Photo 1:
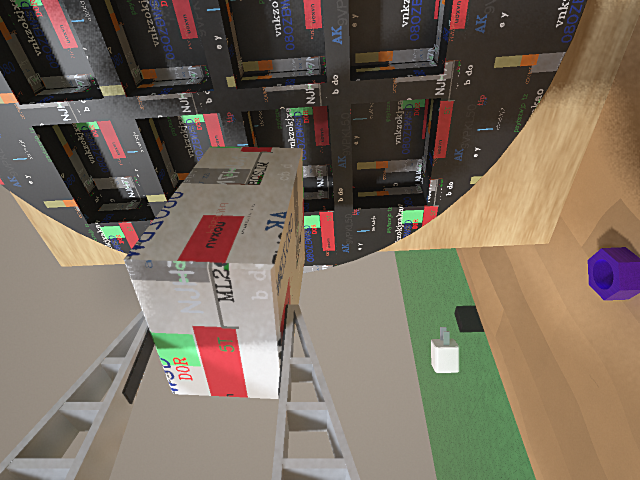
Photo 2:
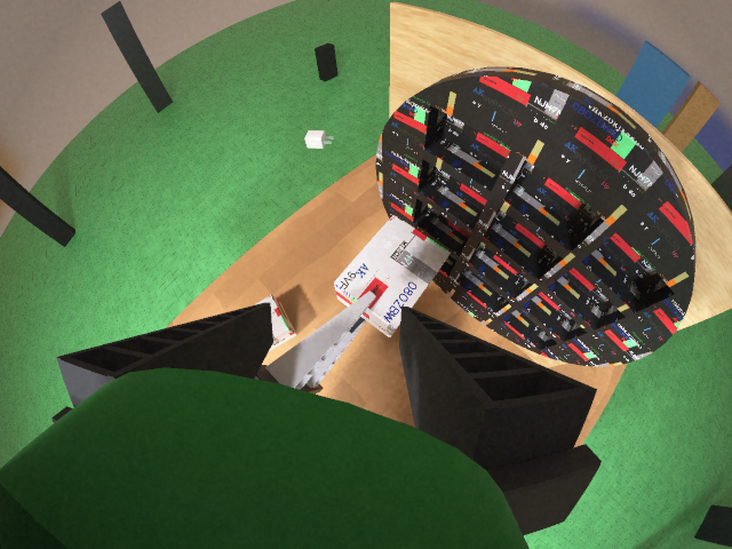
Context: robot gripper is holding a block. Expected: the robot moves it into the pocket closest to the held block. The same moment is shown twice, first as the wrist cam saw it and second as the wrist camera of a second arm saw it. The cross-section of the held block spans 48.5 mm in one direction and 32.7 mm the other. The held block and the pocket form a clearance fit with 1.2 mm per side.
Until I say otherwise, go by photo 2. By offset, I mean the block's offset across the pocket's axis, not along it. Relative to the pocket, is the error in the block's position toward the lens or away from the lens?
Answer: Toward the lens

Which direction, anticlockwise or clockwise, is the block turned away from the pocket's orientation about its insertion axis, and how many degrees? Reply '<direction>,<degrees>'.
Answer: clockwise,4

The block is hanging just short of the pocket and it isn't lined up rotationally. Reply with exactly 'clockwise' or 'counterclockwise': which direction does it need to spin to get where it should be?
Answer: counterclockwise

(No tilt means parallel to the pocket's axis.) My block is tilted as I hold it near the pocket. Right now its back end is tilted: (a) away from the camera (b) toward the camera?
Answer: b

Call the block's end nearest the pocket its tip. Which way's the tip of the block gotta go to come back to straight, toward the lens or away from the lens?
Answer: Toward

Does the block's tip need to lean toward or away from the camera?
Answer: It needs to lean toward the camera.

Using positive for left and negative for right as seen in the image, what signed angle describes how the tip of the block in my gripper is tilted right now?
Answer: 4°

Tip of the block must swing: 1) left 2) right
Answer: 2
